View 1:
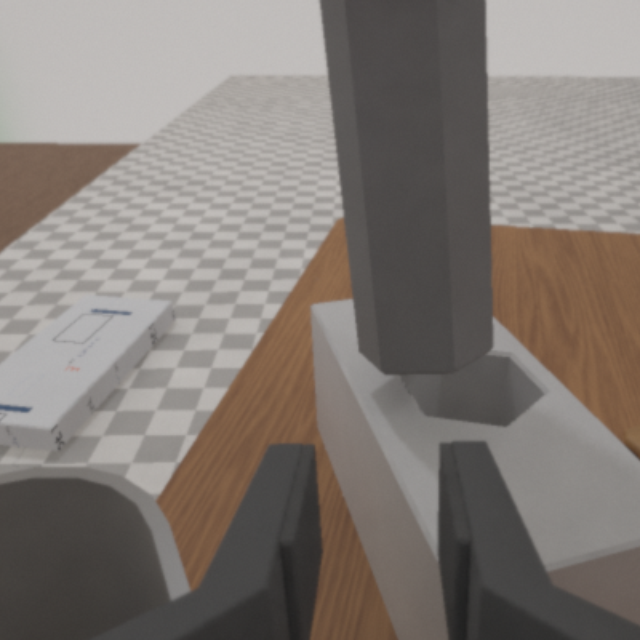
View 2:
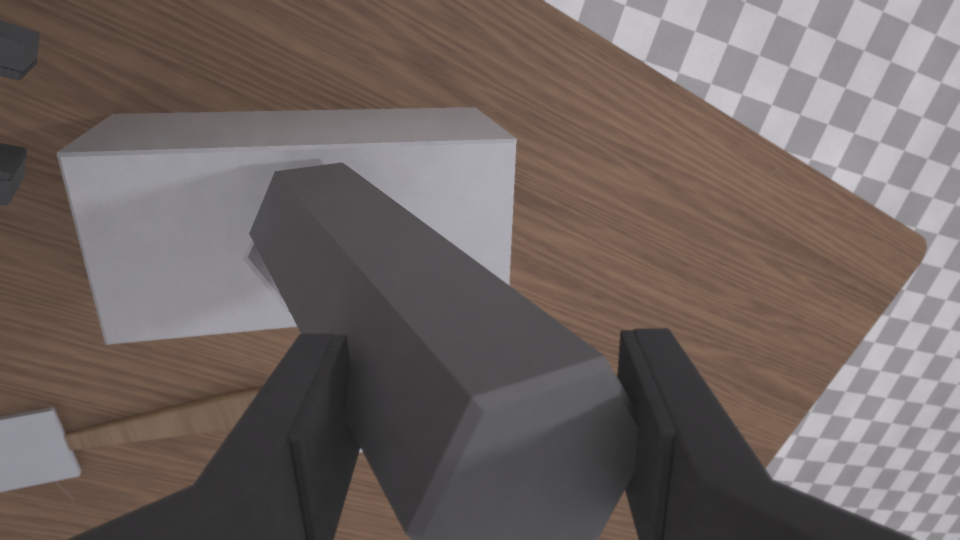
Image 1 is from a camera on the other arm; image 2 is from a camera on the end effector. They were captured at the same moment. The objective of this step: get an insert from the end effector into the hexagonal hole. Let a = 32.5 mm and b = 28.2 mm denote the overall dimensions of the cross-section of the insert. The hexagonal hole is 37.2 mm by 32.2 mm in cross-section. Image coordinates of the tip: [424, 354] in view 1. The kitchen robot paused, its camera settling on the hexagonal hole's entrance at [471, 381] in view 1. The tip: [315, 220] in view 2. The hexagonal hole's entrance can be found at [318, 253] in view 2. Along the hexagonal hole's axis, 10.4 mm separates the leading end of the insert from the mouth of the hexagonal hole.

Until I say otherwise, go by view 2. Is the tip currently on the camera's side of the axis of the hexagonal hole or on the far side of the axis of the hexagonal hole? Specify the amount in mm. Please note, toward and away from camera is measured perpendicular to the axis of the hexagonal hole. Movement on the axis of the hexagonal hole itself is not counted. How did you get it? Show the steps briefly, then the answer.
View 2: tip at [315, 220], hexagonal hole at [318, 253]
View 1: tip at [424, 354], hexagonal hole at [471, 381]
Let g be the gap along the axis, d the offset away from view 2's camera, and s the offset to the right in view 2
s ≈ -0.4 mm
In view 2 it looks -8.3 mm out along the axis: 0.38 g + 0.92 d = -8.3
In view 1 it looks 5.2 mm out along the axis: 0.84 g + 0.24 d + 0.49 s = 5.2
Solving: g = 10.2 mm, d = -13.2 mm
Answer: camera's side, 13.2 mm
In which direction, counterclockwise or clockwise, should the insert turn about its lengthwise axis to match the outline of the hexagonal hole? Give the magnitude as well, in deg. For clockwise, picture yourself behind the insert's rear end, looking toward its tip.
clockwise, 2°
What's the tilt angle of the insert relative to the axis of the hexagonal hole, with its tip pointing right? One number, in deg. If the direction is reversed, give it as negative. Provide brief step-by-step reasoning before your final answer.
Tip at [315, 220]
50 mm back along its center line: [380, 295]
If it were straight, that would be at [318, 313]
The difference has a component of 62.3 px right
At about 5.55 px/mm, that's 62.3 / 5.55 = 11.2 mm
Its rear end leans asin(11.2 / 50) = 13° that way, so its tip points left
Answer: -13
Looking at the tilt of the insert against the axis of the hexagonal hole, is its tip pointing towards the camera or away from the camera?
away
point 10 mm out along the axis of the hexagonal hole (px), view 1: [475, 348]
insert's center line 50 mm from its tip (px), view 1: [409, 130]
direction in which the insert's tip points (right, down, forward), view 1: [0.10, 0.92, 0.38]
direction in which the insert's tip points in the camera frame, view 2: [-0.46, -0.34, 0.82]
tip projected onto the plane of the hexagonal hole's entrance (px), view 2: [315, 207]
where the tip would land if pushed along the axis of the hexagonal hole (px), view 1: [422, 389]
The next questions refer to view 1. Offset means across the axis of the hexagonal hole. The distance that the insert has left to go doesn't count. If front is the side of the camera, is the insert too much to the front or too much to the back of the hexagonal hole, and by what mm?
Too much to the front, 5.7 mm.
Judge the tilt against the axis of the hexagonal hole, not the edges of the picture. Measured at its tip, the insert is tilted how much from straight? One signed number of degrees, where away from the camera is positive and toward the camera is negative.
-11°
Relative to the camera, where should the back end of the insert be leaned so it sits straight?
Toward the camera
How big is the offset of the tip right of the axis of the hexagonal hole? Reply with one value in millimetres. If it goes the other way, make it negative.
-12.0
